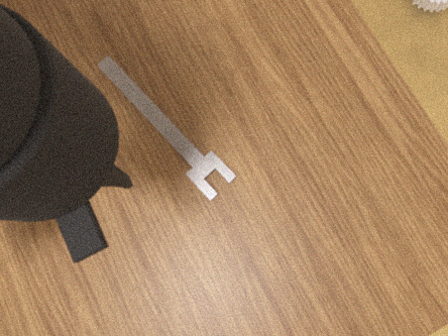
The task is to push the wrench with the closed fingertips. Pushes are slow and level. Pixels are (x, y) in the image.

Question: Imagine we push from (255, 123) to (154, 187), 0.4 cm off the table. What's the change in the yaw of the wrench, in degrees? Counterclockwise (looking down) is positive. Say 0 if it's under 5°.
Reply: -36

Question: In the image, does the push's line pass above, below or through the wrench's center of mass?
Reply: Below it
